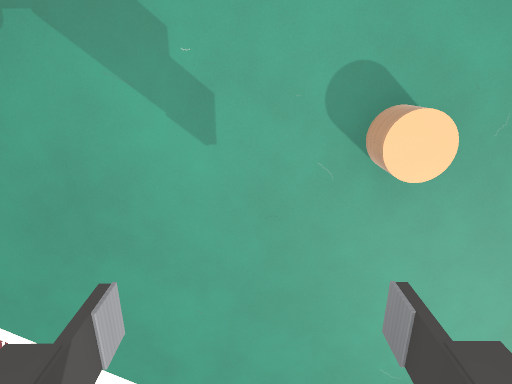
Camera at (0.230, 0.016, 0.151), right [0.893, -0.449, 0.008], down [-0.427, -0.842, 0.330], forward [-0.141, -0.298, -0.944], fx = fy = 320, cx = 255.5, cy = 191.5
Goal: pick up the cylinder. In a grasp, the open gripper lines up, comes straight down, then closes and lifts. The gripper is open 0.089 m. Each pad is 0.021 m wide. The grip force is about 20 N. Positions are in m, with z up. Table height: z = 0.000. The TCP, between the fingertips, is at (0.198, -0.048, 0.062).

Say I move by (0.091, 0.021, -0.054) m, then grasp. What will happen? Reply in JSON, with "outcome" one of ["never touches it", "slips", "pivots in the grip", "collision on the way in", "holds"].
{"outcome": "holds"}
